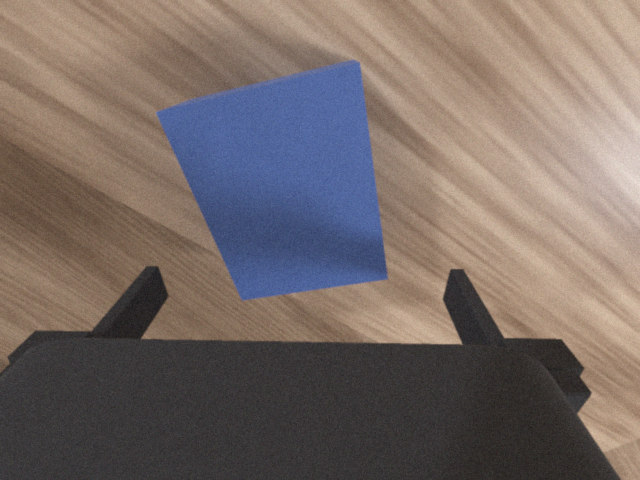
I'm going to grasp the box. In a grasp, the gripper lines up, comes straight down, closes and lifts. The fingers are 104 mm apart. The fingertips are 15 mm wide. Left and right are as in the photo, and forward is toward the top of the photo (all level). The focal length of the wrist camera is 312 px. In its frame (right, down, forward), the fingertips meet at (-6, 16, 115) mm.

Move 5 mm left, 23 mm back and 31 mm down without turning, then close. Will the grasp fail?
Yes

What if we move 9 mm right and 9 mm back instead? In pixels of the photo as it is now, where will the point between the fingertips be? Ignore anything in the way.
(326, 302)

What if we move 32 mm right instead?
(389, 285)

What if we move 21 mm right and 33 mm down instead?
(354, 238)
